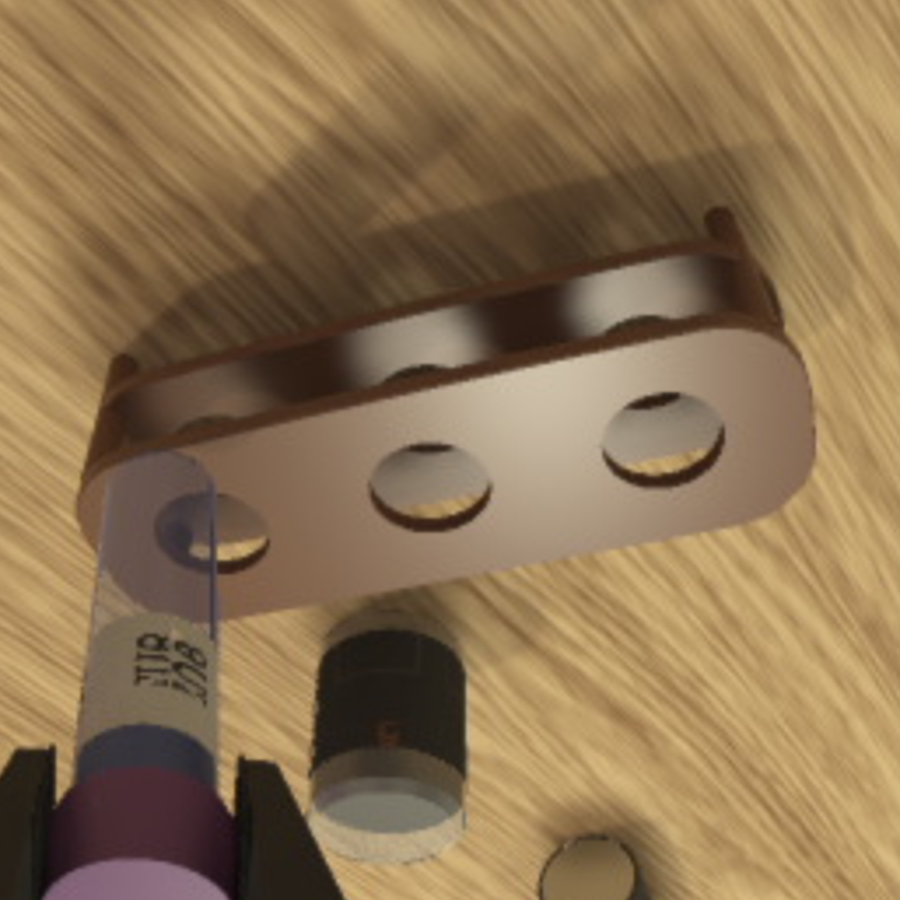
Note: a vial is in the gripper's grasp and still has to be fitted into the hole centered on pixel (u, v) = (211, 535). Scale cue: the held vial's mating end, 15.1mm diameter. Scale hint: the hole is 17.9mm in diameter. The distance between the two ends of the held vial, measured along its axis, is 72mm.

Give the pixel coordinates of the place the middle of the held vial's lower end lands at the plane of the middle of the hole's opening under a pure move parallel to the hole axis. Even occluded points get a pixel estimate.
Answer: x=171, y=438

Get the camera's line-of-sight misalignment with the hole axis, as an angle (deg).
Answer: 46

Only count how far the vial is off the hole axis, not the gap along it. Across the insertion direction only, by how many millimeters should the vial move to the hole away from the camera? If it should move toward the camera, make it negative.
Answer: +18.2 mm

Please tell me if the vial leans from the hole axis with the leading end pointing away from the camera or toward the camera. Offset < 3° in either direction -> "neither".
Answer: Away

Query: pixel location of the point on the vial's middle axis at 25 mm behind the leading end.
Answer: x=154, y=607

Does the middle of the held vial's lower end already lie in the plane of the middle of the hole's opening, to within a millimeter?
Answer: No

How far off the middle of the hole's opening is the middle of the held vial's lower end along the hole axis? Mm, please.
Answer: 11.5 mm

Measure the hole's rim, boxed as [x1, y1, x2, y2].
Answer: [153, 492, 270, 574]

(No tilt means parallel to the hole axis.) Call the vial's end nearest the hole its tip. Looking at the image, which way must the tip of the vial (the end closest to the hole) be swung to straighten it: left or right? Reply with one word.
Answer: right

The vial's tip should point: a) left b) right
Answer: b

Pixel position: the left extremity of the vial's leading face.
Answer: x=111, y=488

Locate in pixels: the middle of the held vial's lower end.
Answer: x=160, y=494
